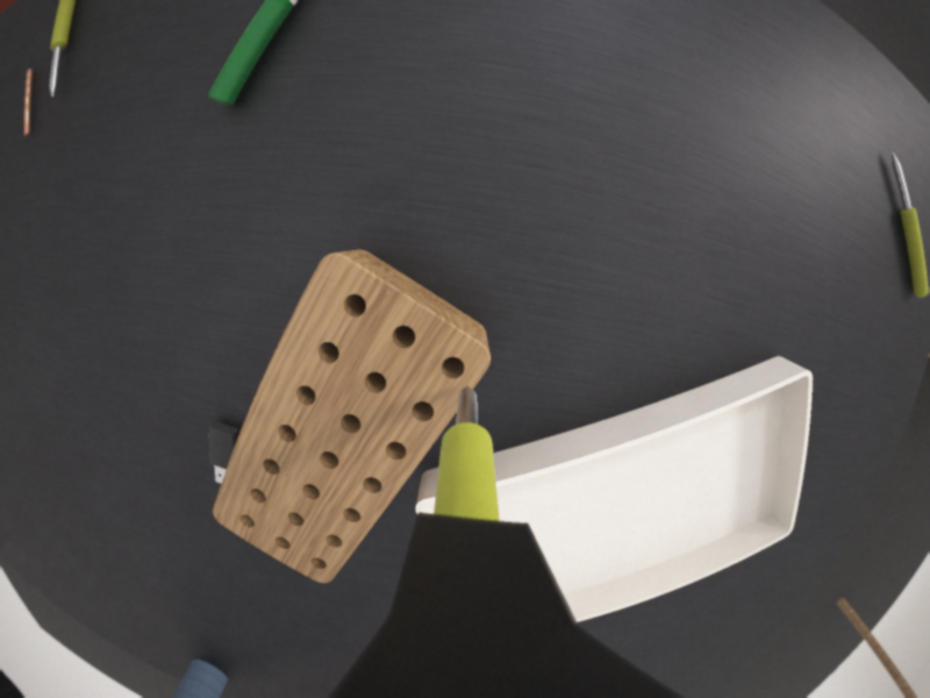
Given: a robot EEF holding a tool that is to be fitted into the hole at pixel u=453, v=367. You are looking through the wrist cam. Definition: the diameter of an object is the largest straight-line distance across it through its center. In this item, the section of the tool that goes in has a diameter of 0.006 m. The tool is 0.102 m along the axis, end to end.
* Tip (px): (467, 386)
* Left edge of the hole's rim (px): (441, 367)
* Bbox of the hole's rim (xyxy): [441, 356, 464, 378]
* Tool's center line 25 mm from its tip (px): (467, 418)
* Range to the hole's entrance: 13.8 cm
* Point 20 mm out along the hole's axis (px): (450, 389)
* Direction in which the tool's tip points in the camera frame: [0.01, -0.29, 0.96]
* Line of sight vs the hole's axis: 18.4 degrees
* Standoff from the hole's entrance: 2.9 mm
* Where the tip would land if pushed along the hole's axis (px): (467, 383)
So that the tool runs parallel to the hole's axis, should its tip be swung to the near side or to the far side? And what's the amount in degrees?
0.0 degrees
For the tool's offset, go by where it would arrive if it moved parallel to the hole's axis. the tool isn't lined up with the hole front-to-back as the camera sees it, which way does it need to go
forward, toward the camera
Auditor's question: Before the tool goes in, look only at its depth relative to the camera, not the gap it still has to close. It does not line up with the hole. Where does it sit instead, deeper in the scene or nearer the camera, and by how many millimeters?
Deeper in the scene, 5.4 mm
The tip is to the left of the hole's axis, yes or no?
No
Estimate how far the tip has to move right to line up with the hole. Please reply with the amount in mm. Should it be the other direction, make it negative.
-5.2
